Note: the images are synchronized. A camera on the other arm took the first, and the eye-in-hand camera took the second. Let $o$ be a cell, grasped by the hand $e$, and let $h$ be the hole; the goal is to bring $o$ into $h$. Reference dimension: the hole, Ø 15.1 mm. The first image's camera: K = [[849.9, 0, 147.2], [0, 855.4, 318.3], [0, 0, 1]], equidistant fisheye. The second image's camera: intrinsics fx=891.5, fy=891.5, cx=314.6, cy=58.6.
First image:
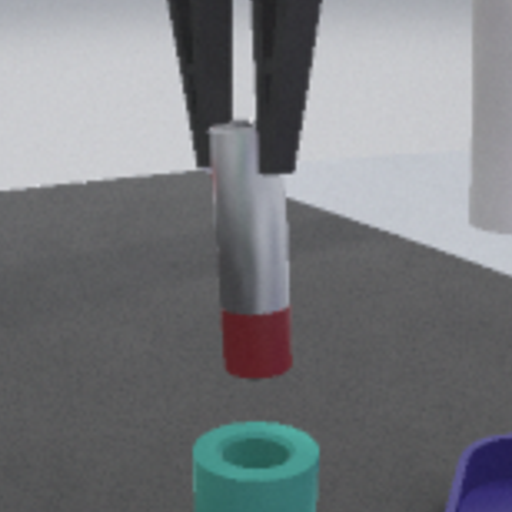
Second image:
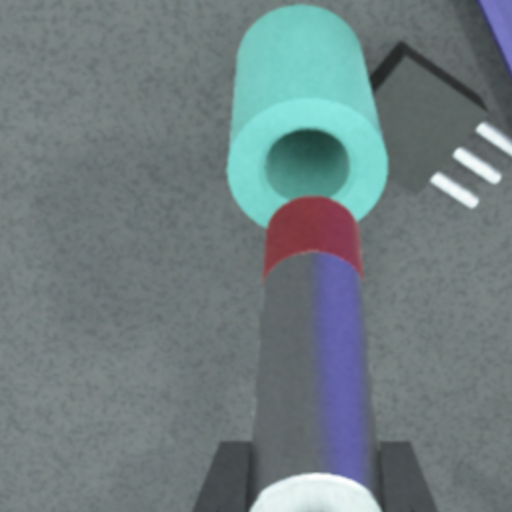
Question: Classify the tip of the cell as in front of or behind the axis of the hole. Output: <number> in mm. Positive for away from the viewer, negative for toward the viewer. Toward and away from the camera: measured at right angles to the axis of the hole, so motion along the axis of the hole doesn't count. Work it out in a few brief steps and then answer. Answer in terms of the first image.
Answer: The first image: tip at [258, 367], hole at [256, 449]
The second image: tip at [312, 233], hole at [307, 170]
Let g be the gap along the axis, d the offset away from the first image's camera, and s the offset to the right in the first image
s ≈ 0.2 mm
In the first image it looks 17.2 mm out along the axis: 0.89 g + 0.46 d = 17.2
In the second image it looks 9.6 mm out along the axis: 0.51 g - 0.65 d - 0.57 s = 9.6
Solving: g = 19.2 mm, d = 0.2 mm
=> 0.2
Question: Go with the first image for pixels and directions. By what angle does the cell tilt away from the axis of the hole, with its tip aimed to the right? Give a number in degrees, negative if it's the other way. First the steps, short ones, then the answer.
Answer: Tip at [258, 367]
50 mm back along its center line: [244, 125]
If it were straight, that would be at [257, 125]
The difference has a component of 12.7 px to the left
At about 5.14 px/mm, that's 12.7 / 5.14 = 2.5 mm
Its tail end leans asin(2.5 / 50) = 3° that way, so its tip points to the right
=> 3
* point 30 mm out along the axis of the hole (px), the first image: [257, 318]
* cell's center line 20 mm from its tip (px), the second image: [313, 323]
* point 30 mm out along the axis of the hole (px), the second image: [315, 277]
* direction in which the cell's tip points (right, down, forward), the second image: [-0.01, -0.43, 0.90]
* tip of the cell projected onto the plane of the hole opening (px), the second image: [307, 169]
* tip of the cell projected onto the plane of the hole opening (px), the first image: [256, 449]
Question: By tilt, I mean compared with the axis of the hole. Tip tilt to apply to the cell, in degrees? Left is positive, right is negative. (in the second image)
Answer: +2°
